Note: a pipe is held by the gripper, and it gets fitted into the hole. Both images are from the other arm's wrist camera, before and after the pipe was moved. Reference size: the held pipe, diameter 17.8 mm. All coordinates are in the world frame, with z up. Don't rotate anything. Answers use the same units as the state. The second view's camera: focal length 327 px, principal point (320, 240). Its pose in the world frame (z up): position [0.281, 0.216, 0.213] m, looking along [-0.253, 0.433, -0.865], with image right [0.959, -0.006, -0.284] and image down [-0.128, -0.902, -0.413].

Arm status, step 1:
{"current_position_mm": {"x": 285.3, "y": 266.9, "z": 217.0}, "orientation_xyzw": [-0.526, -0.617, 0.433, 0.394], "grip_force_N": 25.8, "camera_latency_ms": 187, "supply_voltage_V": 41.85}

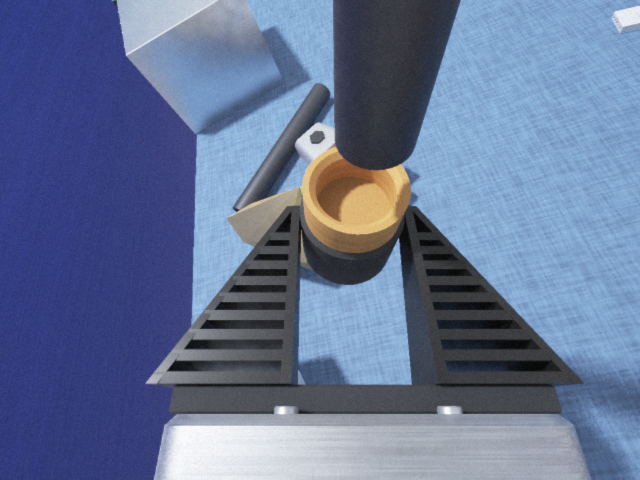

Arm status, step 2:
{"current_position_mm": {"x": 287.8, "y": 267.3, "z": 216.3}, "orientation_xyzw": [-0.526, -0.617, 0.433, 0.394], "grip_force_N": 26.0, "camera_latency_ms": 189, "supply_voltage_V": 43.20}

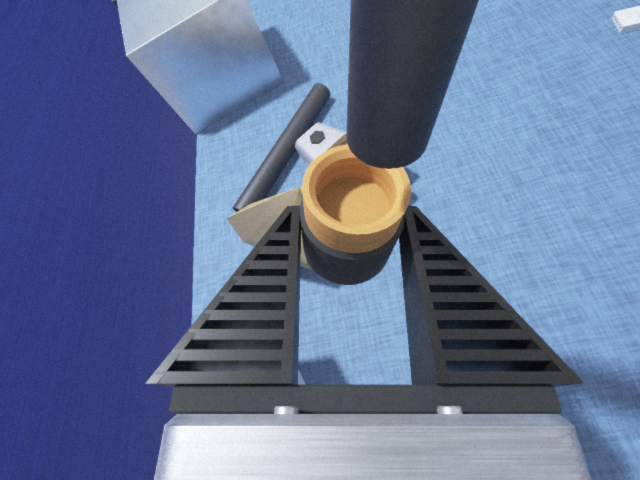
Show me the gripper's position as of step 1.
{"x": 285.3, "y": 266.9, "z": 217.0}
